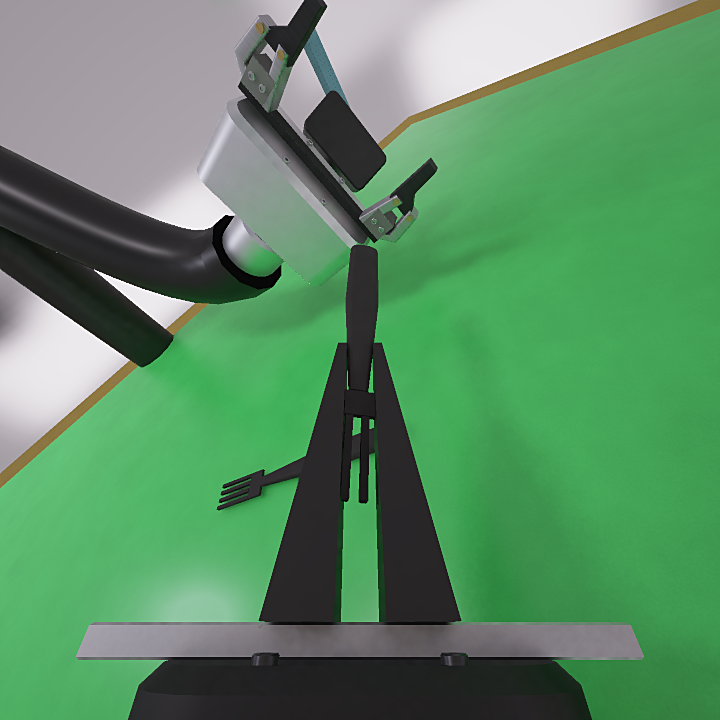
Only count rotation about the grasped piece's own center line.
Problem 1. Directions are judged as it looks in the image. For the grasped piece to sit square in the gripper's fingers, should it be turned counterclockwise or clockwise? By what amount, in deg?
10 degrees counterclockwise
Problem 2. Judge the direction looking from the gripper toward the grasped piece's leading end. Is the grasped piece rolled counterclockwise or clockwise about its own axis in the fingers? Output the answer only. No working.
Clockwise
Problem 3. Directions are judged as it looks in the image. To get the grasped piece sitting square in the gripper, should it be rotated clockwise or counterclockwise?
Counterclockwise
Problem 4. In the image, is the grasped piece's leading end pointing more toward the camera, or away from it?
Away
